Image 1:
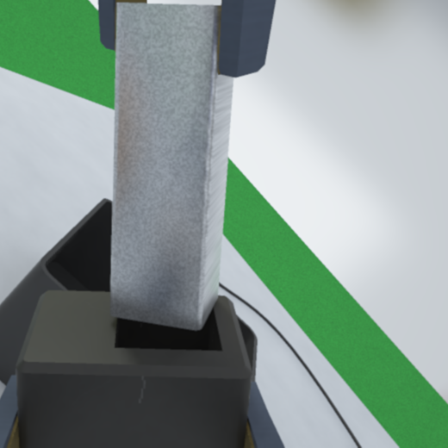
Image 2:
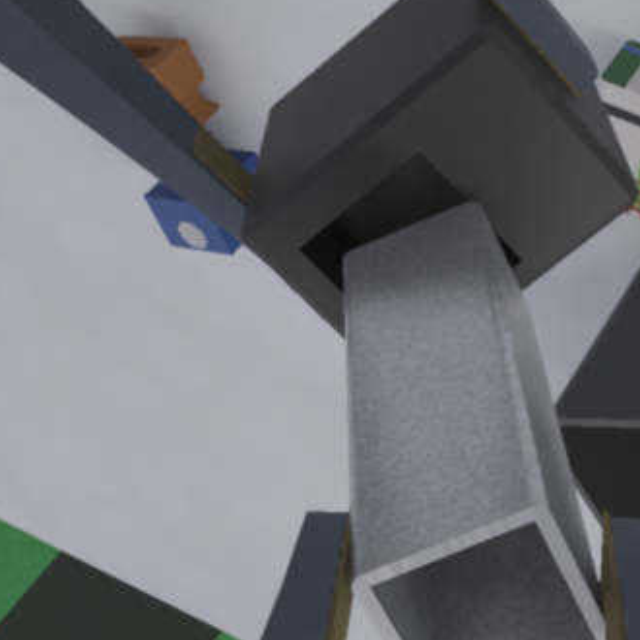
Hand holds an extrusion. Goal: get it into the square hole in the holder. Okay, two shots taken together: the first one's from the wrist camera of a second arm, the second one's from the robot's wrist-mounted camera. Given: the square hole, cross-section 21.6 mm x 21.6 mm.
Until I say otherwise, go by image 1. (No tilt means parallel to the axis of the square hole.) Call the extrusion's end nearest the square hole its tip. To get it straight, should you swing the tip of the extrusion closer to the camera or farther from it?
farther
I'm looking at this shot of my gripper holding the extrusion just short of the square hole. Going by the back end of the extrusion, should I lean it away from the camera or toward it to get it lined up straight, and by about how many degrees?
Toward the camera, 3.8°
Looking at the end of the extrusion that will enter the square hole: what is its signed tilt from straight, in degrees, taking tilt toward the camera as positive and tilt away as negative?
3.8°
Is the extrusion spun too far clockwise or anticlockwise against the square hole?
clockwise
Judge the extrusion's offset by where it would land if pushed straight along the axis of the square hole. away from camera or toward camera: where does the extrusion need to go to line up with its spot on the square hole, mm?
toward camera, 5.4 mm
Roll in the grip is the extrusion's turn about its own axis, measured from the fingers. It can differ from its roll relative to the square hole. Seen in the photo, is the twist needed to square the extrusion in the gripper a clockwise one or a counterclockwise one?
It's a clockwise twist.
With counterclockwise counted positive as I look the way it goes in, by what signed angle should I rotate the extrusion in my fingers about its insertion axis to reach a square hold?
-23.6°
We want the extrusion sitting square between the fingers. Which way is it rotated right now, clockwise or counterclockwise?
Right now it's rotated counterclockwise, by 23.6°.
